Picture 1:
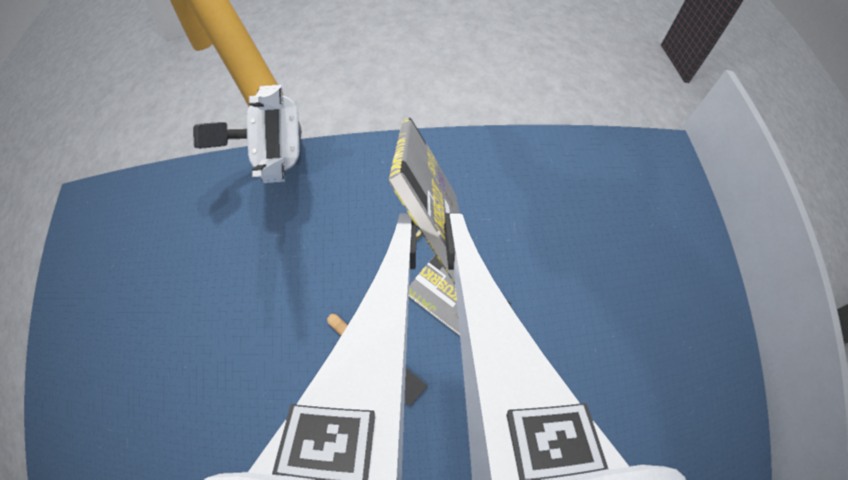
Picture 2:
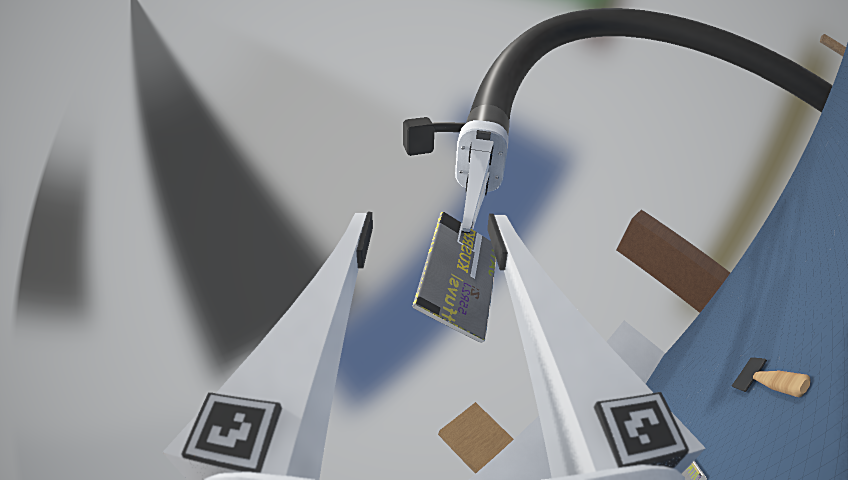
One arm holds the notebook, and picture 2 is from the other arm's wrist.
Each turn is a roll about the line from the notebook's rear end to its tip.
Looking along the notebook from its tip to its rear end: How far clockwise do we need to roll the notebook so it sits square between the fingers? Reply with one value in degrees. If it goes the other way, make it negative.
-30.3

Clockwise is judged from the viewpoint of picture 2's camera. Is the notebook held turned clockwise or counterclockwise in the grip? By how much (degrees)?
clockwise, 30.3 degrees

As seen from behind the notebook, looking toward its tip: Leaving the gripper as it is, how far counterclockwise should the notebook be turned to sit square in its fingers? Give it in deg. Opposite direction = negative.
-30.3

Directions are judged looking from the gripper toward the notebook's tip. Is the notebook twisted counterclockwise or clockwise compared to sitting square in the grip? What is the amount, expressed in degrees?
counterclockwise, 30.3 degrees
